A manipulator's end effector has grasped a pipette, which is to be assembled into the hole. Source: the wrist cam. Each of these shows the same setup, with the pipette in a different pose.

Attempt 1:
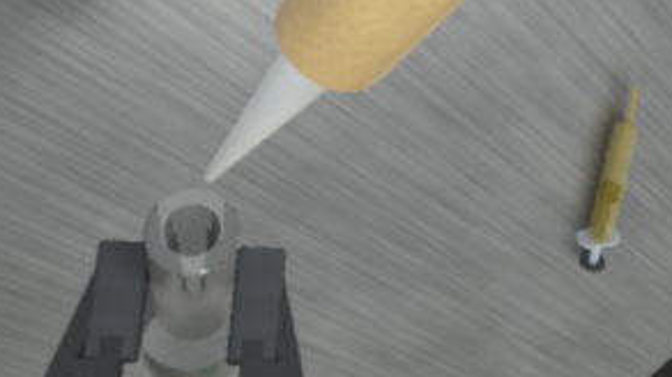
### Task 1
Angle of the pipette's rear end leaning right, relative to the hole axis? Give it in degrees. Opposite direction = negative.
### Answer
16
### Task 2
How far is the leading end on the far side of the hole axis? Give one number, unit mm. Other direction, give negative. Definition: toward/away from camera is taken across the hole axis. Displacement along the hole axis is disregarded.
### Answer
2.9
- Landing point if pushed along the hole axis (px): (208, 211)
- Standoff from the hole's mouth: 14.8 mm

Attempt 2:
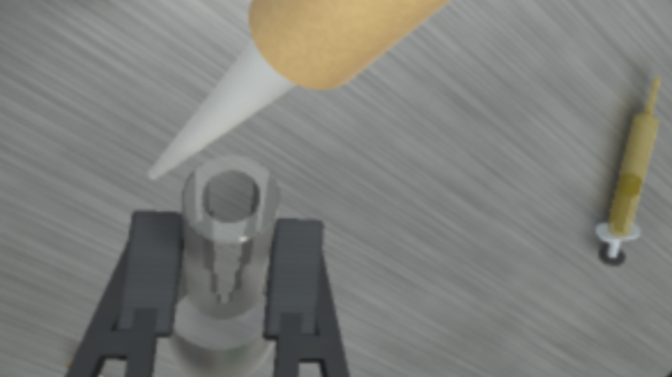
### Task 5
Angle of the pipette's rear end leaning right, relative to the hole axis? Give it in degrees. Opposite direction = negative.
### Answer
22
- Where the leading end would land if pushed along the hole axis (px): (156, 195)
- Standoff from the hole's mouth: 8.0 mm

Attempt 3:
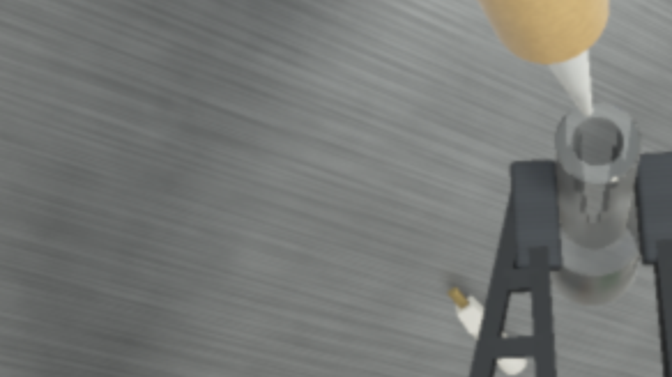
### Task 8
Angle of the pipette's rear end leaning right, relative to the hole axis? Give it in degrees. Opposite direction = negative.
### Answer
-6
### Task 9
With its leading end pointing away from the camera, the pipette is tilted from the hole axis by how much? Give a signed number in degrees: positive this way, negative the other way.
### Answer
7
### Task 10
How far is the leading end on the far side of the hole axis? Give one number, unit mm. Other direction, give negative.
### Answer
3.3
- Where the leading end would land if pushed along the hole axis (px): (587, 121)
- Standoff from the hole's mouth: 4.5 mm

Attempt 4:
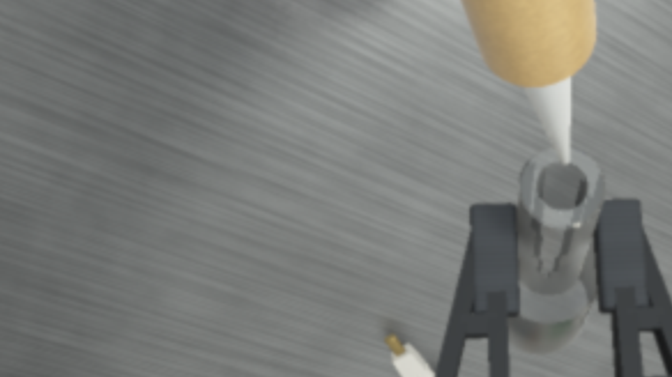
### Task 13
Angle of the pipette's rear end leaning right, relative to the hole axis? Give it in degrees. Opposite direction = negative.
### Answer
-7
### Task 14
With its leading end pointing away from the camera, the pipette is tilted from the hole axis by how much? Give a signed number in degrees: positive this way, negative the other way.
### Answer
5
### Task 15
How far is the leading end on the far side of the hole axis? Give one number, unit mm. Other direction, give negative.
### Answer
2.1
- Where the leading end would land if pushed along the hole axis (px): (562, 173)
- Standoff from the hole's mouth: 6.0 mm

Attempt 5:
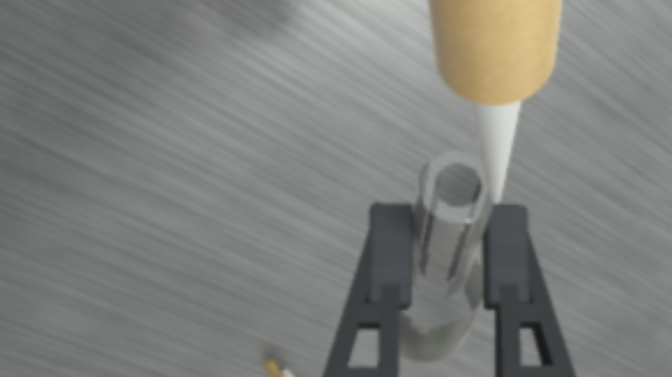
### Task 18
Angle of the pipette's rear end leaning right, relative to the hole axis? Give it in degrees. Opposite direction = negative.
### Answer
-7
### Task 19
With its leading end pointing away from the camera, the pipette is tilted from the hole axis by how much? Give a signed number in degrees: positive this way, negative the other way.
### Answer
4
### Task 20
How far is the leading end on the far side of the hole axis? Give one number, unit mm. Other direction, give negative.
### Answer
-8.8
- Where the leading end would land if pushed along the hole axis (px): (480, 241)
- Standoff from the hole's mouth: 19.3 mm
